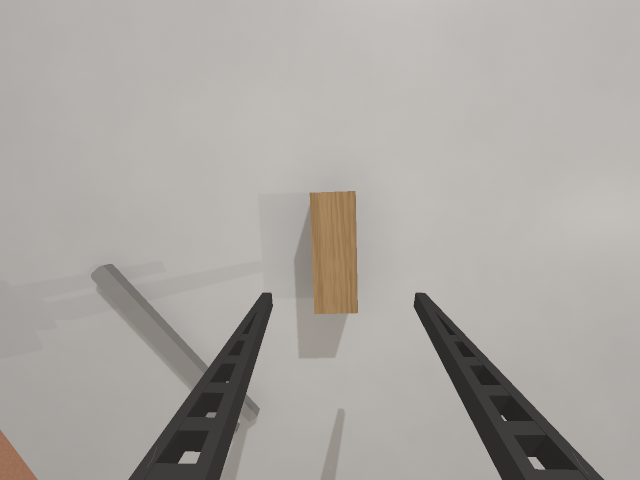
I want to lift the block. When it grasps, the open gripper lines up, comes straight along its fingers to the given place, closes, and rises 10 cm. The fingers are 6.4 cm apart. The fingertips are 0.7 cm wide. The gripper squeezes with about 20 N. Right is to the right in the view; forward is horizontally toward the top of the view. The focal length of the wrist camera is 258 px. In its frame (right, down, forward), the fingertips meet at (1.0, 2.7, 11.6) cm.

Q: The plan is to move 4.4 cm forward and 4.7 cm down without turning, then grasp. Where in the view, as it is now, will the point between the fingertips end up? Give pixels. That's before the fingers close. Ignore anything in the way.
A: (338, 203)

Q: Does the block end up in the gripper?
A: Yes.

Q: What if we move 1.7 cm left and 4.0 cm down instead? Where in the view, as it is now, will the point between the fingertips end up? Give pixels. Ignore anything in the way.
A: (310, 276)

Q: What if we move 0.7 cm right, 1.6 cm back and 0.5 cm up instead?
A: (359, 338)

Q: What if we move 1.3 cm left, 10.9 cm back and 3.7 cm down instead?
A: (317, 443)

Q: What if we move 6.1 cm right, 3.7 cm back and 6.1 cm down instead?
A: (423, 321)

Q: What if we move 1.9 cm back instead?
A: (342, 339)

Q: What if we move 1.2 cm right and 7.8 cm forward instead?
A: (372, 118)

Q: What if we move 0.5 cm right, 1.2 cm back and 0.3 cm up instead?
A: (353, 328)

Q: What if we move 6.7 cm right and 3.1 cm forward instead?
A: (498, 230)
